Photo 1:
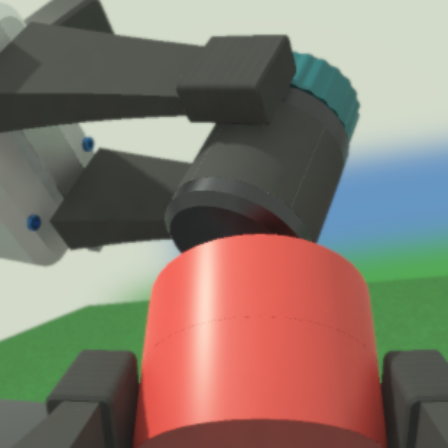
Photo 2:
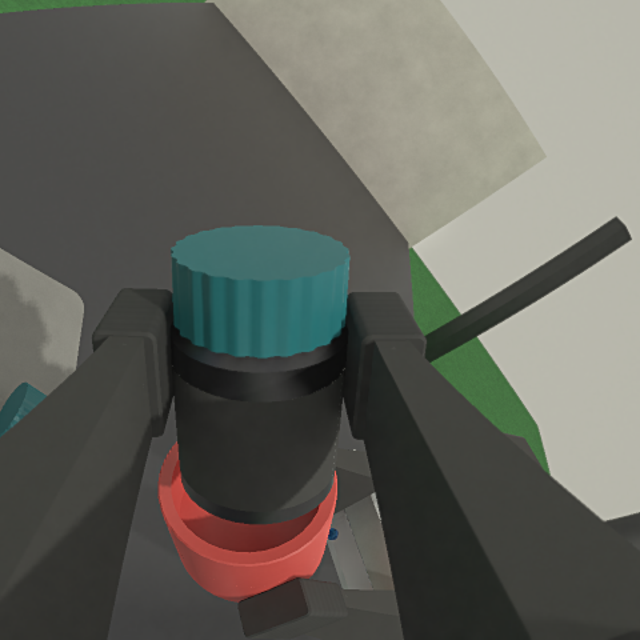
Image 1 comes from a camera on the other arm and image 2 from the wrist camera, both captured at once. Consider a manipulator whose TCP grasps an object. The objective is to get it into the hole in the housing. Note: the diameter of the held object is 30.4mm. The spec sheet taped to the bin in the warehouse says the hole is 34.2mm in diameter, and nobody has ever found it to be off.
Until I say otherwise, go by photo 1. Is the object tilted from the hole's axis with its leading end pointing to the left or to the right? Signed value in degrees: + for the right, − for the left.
-19.4
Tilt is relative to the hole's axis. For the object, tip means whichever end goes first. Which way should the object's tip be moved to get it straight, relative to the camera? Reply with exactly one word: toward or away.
toward
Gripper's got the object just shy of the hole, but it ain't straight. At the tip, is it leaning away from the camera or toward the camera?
Away
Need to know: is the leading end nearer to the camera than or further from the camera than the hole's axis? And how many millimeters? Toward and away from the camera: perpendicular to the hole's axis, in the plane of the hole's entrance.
1.1 mm nearer
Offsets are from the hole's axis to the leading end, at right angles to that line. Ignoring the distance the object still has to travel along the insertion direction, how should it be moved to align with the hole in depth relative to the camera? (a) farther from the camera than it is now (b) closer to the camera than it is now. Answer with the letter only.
a
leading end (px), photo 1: [231, 251]
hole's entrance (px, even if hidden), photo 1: [260, 306]
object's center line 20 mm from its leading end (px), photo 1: [264, 179]
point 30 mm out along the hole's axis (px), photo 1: [260, 193]
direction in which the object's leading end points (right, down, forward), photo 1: [-0.34, 0.81, -0.48]
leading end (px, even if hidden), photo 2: [257, 477]
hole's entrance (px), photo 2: [247, 482]
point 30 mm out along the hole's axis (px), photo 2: [242, 406]
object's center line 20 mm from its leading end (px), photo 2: [258, 395]
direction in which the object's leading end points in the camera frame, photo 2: [-0.02, 0.96, 0.29]
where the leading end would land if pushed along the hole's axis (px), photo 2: [258, 503]
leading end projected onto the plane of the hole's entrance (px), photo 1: [229, 302]
